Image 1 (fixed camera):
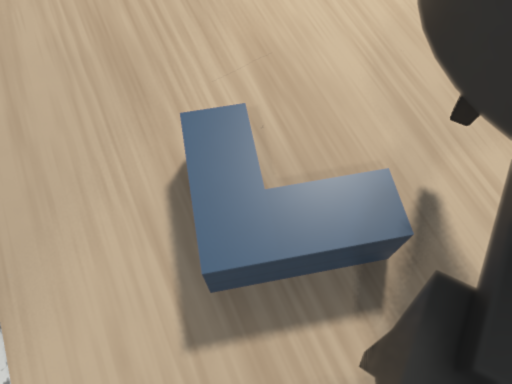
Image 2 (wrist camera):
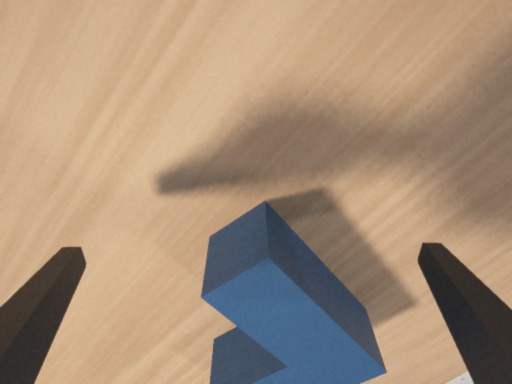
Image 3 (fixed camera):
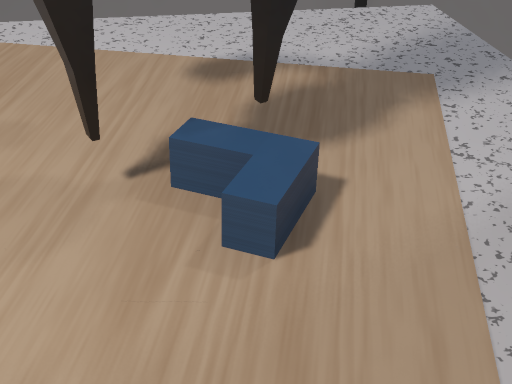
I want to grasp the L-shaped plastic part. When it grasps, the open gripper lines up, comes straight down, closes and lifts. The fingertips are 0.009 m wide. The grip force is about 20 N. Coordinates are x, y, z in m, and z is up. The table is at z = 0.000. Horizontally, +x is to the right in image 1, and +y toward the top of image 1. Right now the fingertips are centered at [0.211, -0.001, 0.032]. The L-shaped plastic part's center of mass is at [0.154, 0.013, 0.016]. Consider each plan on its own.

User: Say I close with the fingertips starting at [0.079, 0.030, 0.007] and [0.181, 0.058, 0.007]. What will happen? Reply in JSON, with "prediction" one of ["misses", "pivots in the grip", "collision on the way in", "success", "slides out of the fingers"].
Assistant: {"prediction": "success"}

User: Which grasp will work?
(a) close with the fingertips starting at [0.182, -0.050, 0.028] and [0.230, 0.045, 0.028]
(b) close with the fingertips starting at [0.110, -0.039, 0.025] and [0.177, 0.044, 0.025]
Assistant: (b)

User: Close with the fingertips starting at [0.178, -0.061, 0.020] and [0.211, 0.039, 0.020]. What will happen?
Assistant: It's held firmly, and lifts cleanly.

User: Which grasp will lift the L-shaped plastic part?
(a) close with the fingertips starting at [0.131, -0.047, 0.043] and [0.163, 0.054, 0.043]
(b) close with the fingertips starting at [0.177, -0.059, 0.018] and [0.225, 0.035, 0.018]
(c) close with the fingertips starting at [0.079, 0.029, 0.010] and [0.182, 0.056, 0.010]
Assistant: (c)

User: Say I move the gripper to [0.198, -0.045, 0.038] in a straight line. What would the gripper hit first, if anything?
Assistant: Nothing

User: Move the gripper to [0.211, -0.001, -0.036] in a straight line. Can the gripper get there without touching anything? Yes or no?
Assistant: No
